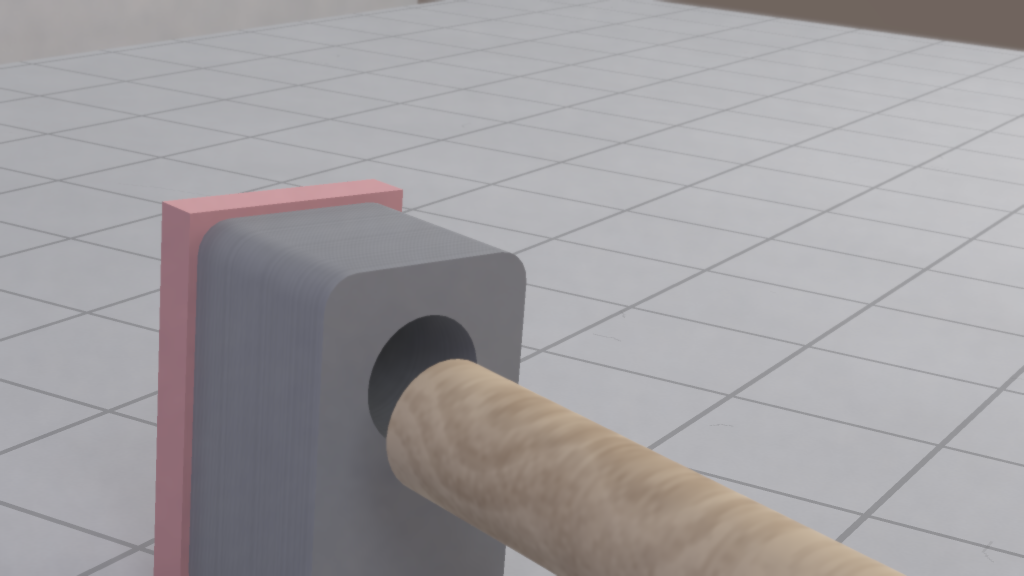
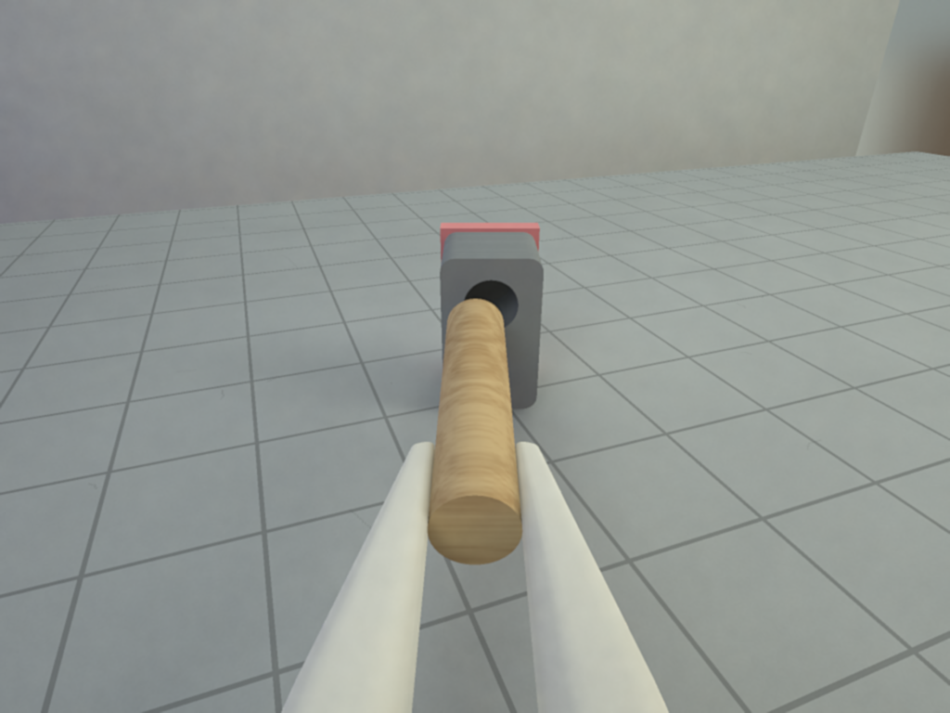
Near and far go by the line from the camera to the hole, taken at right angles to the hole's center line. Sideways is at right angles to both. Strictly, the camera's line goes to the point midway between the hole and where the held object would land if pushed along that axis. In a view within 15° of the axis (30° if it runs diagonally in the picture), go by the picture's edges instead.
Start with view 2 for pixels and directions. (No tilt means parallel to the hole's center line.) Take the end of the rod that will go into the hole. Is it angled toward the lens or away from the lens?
Toward the lens

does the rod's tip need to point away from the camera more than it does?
yes

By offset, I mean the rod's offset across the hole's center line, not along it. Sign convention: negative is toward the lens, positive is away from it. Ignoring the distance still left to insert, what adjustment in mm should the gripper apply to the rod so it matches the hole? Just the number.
-1.8

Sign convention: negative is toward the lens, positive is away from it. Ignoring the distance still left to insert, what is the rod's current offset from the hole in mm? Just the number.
1.8

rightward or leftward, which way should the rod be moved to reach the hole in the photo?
rightward

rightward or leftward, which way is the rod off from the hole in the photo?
leftward
